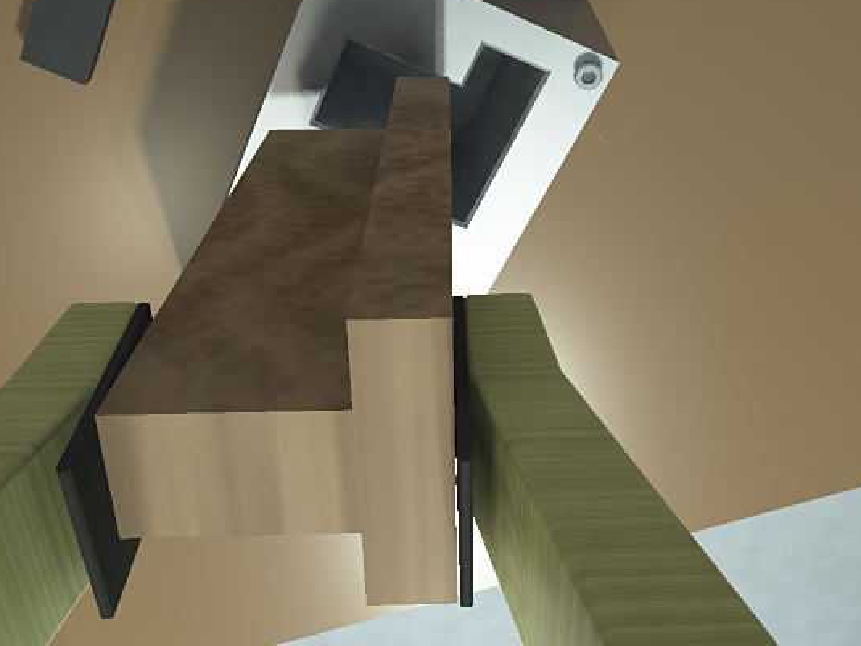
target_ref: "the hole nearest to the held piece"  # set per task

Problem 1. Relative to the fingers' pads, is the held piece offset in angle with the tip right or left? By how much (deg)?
Right, 1 degree
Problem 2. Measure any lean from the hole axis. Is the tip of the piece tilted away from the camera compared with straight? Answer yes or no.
yes
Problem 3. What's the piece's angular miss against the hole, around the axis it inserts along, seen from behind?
25 degrees counterclockwise
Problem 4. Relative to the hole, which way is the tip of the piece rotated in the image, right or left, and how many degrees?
Right, 2 degrees
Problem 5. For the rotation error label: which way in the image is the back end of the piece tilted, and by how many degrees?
Left, 2°
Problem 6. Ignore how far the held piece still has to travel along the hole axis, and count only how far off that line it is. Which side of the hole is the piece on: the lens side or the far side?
the far side
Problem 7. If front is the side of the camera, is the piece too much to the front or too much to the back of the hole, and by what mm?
Too much to the back, 5.9 mm.
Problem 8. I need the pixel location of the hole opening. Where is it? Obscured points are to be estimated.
(419, 118)
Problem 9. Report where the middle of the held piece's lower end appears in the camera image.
(362, 166)
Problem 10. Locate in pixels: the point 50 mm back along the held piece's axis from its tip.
(338, 256)
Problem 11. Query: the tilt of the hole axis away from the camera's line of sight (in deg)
25 degrees
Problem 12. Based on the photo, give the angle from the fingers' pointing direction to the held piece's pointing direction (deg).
6 degrees
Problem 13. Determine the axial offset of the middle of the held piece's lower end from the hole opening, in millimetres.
14.3 mm
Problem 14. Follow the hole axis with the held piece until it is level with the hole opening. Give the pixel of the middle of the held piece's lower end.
(364, 138)
